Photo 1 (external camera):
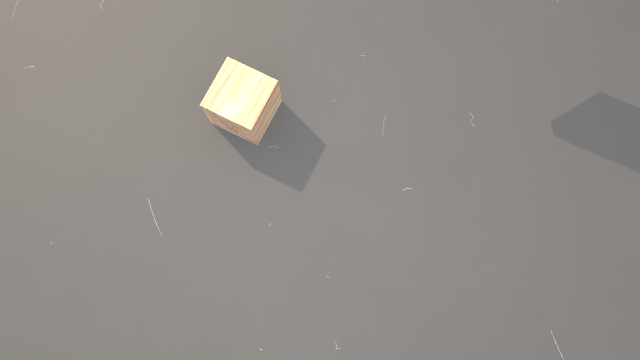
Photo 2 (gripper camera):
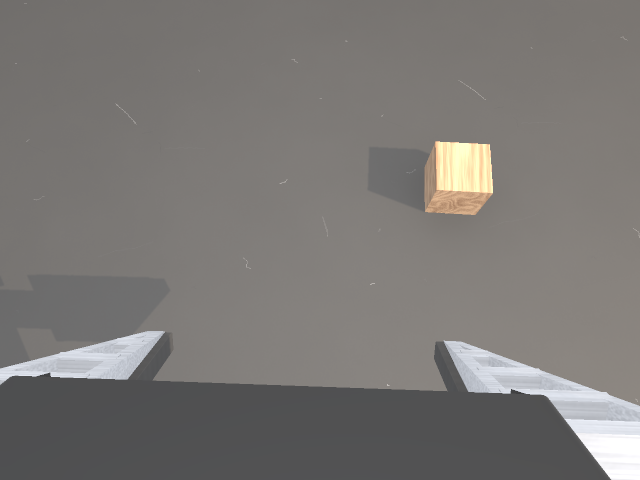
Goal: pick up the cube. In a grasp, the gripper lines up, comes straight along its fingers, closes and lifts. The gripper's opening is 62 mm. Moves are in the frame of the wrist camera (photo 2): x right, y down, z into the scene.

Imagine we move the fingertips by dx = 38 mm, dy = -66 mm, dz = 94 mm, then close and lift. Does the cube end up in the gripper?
No.

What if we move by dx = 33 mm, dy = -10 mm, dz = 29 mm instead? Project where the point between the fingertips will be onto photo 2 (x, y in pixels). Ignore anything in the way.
(416, 290)

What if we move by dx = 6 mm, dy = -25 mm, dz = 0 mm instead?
(326, 238)

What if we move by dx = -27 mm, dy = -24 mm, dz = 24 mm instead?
(215, 243)

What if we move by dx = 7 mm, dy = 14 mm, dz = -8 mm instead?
(331, 417)

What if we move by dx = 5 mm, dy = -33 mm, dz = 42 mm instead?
(321, 216)

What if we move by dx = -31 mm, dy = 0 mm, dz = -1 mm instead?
(169, 346)
